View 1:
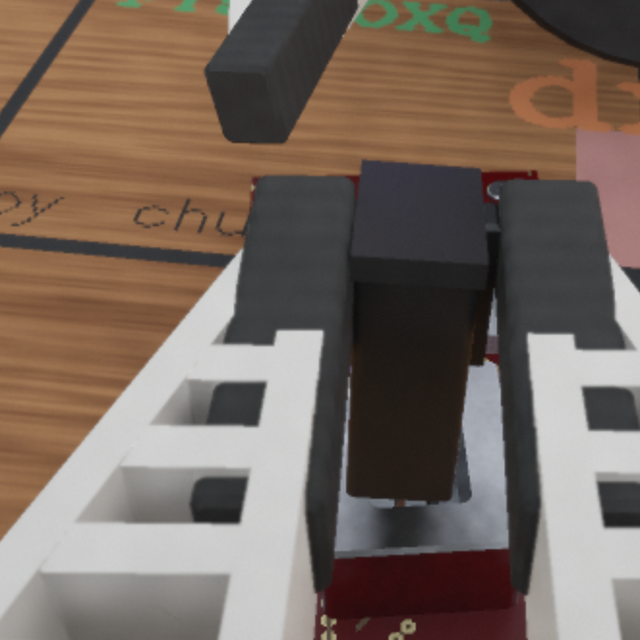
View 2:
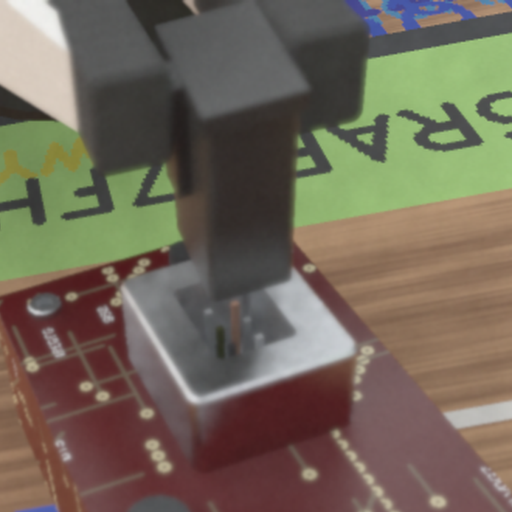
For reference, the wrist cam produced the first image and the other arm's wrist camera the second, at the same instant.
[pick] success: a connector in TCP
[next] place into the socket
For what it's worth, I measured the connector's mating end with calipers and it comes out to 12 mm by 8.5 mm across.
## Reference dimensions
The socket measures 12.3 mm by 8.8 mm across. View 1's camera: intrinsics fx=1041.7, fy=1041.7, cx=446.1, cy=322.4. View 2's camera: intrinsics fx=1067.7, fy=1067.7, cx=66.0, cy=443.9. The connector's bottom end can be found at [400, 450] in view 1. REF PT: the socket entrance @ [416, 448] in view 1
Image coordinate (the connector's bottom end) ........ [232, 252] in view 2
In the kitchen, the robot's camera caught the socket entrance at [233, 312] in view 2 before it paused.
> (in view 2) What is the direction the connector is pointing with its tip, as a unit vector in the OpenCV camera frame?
[0.14, 0.57, 0.81]

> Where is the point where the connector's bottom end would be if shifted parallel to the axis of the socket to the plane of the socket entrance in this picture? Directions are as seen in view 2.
[233, 288]

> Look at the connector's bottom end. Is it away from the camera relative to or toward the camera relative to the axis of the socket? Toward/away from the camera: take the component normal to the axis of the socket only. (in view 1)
toward

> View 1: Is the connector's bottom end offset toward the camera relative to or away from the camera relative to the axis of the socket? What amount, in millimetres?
4 mm toward

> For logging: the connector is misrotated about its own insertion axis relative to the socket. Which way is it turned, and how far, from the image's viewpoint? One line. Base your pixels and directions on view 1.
clockwise 5 degrees

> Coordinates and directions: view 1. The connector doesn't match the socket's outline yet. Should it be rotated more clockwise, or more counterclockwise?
It should be rotated more counterclockwise.

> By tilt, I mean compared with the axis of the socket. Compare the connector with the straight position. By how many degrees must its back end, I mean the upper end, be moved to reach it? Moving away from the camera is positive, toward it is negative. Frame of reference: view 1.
-9°

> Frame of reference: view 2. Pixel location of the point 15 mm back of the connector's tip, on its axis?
[230, 133]

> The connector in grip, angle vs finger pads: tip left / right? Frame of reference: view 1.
left

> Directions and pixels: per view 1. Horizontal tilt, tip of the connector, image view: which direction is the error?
Left

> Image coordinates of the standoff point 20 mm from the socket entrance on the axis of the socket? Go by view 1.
[422, 282]

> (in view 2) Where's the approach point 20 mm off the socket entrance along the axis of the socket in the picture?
[228, 135]

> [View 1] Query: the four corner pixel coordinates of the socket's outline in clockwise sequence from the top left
[364, 398], [458, 394], [473, 502], [369, 508]

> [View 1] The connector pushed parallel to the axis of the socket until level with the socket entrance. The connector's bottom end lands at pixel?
[400, 482]

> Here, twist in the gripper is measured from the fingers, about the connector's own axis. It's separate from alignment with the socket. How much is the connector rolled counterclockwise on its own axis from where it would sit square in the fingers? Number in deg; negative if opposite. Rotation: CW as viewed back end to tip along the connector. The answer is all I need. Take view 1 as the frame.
0

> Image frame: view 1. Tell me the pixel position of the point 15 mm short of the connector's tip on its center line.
[413, 302]

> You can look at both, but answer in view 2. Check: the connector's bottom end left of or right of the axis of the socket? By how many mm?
0 mm

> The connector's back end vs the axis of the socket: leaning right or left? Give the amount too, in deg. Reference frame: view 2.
0 degrees

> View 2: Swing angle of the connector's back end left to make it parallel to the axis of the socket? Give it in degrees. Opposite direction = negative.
0
